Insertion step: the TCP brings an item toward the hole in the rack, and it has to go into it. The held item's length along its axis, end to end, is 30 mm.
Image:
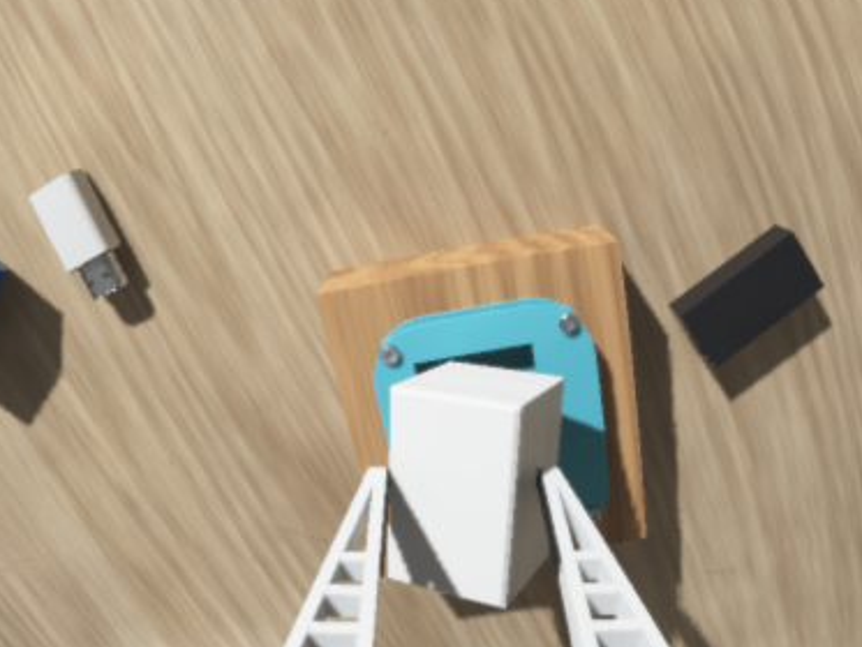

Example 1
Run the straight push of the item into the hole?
Not yet. Swing the item's back end 24° right and 12° farther from the camera, pivoting on its leading end. Turn it 11° counterclockwise, as seen from its back end. Move the item 3 mm left and 1 mm closer to the camera. Then guide it straight in.
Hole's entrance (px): (487, 436)
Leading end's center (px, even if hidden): (502, 458)
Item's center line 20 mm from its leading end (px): (468, 485)
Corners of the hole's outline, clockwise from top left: (413, 363), (532, 343), (555, 504), (446, 522)
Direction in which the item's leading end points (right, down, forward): [0.45, -0.27, 0.85]
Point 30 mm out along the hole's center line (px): (495, 494)
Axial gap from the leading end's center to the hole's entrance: 11 mm
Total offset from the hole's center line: 3 mm
